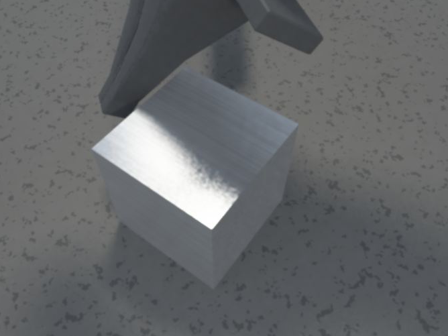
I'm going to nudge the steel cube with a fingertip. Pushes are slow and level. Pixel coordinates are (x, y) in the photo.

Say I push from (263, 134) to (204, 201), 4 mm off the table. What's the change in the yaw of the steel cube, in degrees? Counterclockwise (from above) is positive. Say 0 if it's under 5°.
0
